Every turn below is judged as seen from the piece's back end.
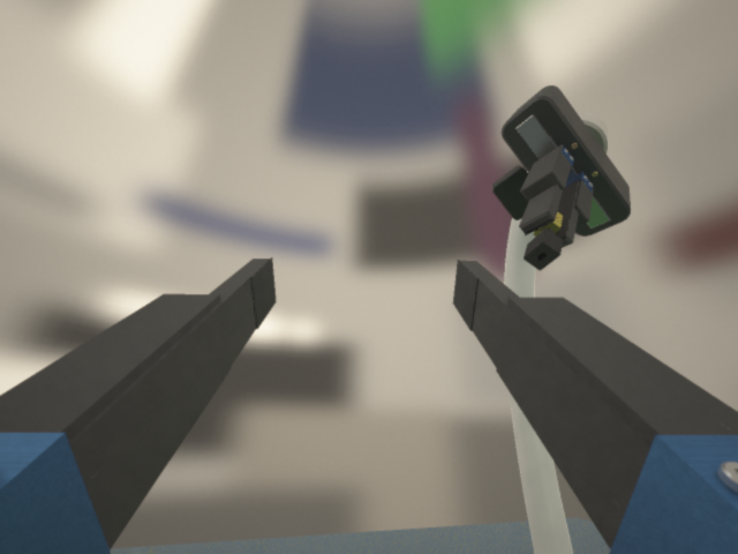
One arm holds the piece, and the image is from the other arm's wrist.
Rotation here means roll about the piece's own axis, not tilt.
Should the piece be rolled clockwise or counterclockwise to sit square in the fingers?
Counterclockwise
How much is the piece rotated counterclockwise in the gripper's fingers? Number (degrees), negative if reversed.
-16
